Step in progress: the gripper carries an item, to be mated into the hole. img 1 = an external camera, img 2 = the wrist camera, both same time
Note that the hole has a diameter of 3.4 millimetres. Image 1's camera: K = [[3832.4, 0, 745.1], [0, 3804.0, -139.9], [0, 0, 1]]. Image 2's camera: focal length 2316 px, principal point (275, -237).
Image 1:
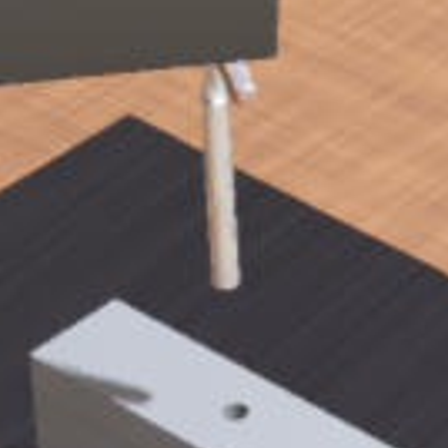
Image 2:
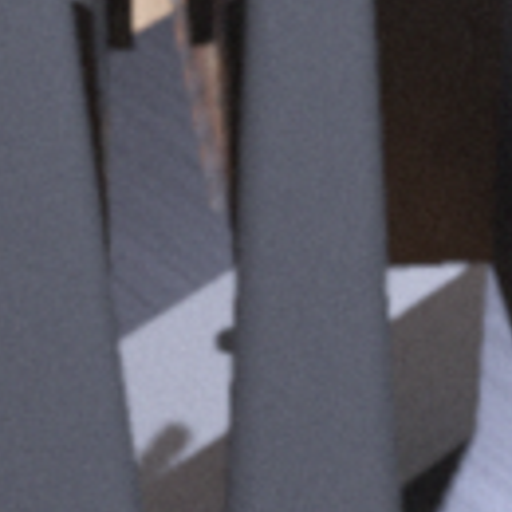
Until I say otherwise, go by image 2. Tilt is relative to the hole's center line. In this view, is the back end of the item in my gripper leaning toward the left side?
Yes

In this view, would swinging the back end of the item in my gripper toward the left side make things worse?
Yes
